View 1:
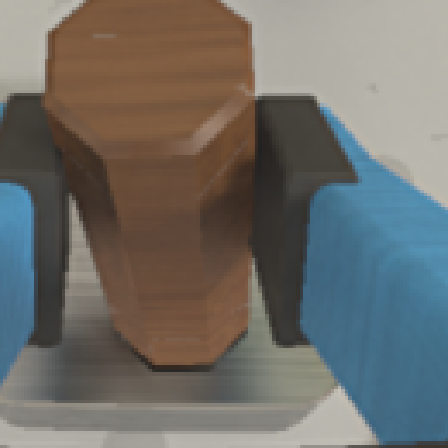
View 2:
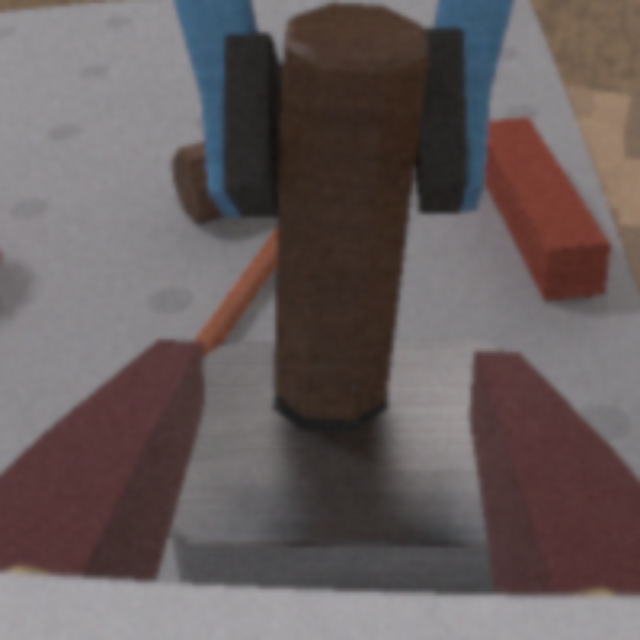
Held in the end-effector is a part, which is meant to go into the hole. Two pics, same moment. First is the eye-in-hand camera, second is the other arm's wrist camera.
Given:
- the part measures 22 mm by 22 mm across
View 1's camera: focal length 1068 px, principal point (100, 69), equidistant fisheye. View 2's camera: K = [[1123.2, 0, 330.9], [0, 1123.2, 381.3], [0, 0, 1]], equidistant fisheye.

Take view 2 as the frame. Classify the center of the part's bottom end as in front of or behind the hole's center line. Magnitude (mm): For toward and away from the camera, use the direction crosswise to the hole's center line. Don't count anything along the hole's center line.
0 mm
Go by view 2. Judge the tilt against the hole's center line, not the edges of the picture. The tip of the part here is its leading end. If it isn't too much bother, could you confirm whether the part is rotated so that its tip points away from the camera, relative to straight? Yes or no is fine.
Yes
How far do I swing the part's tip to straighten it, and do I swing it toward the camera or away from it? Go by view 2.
5°, toward the camera
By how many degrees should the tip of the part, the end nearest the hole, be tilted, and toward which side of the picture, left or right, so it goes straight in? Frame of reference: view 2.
6° to the right
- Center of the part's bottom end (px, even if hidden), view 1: (181, 304)
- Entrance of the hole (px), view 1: (181, 306)
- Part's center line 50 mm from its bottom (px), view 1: (163, 170)
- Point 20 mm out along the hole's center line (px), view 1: (188, 273)
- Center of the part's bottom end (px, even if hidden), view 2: (331, 382)
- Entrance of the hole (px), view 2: (331, 393)
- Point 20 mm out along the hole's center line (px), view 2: (326, 311)
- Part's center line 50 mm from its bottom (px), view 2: (346, 170)
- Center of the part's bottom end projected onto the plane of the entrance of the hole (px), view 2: (331, 392)
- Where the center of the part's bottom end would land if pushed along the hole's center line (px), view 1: (181, 307)
